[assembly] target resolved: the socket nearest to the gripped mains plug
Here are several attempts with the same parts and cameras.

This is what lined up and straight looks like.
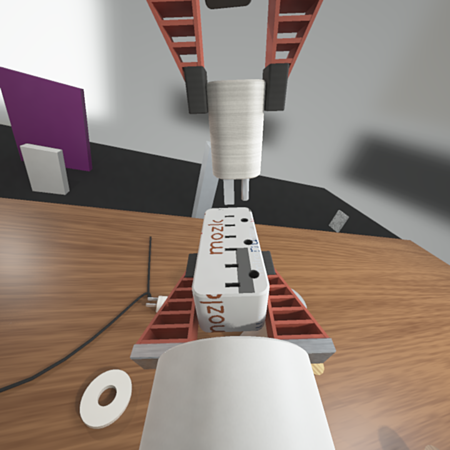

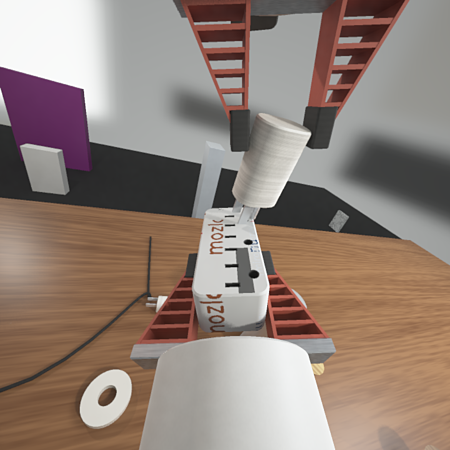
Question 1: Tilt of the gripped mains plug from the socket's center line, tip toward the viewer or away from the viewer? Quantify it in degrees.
away, 7.6 deg
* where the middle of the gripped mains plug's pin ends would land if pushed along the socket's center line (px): (244, 220)
